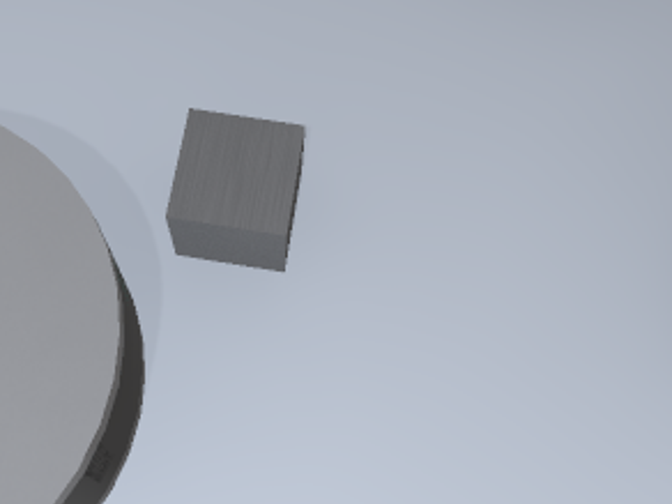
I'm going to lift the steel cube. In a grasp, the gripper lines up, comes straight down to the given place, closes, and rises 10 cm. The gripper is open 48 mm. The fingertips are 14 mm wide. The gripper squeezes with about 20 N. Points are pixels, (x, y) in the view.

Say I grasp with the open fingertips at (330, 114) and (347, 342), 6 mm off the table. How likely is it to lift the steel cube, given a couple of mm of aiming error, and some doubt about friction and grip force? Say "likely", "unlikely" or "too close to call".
unlikely
